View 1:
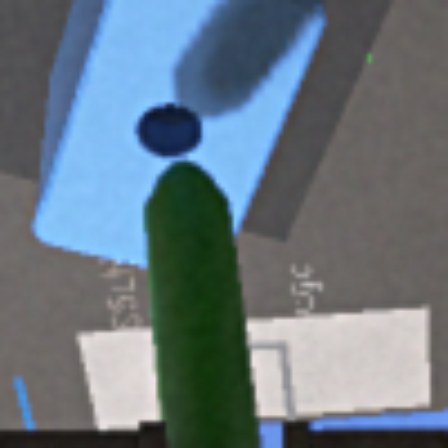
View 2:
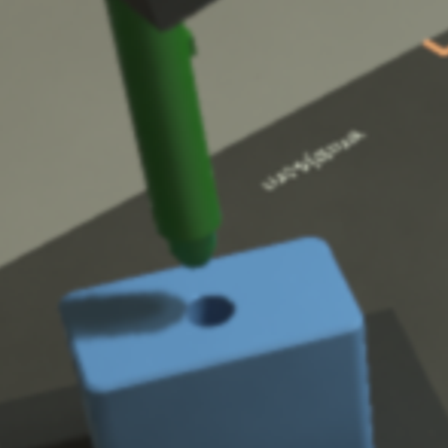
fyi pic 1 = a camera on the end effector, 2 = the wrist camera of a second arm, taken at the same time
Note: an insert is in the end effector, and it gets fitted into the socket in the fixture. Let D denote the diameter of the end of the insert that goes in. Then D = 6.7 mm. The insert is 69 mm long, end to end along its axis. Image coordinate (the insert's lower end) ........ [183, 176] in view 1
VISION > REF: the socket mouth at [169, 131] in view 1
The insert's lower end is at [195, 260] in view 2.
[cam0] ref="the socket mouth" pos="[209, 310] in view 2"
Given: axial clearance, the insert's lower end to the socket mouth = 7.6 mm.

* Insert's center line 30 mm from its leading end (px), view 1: [204, 380]
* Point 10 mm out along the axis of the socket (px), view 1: [168, 191]
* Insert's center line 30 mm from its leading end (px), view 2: [152, 50]
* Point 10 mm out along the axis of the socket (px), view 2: [199, 251]
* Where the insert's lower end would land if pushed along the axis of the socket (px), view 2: [203, 304]
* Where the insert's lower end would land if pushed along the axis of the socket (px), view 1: [184, 130]
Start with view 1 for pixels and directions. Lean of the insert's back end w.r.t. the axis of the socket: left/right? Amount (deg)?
Right, 4.6°
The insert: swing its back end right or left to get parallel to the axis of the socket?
Left
